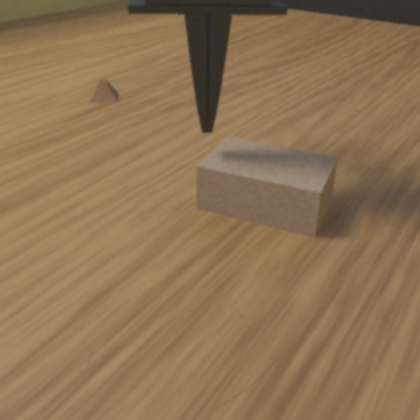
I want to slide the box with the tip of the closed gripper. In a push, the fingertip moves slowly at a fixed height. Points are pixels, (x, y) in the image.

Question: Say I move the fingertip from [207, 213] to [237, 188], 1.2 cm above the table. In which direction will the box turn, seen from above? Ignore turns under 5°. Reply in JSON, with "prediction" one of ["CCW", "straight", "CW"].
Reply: {"prediction": "CW"}
